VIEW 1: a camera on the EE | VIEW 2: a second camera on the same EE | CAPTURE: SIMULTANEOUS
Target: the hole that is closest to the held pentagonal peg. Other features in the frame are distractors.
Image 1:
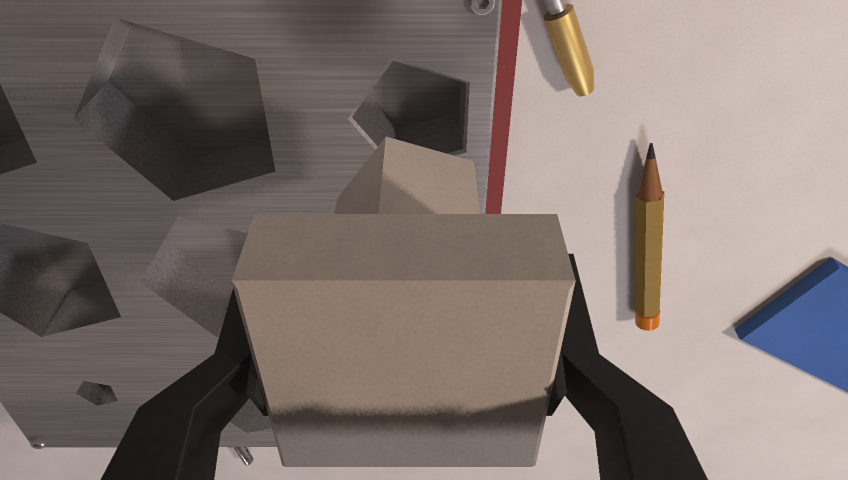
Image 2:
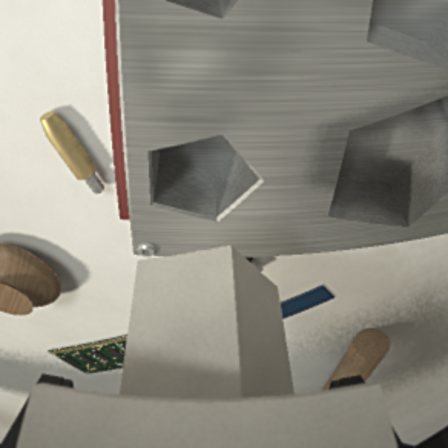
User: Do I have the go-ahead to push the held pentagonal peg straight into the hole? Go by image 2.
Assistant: Yes. It's lined up and straight, so push it straight in.
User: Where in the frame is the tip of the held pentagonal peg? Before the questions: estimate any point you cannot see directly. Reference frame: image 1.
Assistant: [411, 195]
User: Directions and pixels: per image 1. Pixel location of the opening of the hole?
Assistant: [414, 118]
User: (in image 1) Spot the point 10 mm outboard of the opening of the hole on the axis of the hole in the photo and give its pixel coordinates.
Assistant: [413, 135]
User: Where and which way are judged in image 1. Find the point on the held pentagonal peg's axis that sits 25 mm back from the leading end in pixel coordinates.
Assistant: [409, 261]
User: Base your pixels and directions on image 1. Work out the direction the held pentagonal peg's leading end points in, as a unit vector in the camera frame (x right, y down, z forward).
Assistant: [0.00, -0.64, 0.77]
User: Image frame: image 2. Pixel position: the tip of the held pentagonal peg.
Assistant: [202, 285]
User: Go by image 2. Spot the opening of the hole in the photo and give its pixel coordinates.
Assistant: [200, 181]
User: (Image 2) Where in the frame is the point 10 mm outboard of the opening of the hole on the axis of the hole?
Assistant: [201, 202]
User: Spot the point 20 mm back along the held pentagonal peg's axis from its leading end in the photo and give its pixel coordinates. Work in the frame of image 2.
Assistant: [202, 352]
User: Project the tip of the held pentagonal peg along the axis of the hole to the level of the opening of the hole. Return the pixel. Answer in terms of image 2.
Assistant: [201, 181]
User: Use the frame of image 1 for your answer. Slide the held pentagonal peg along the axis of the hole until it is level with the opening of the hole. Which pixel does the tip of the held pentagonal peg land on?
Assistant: [413, 118]
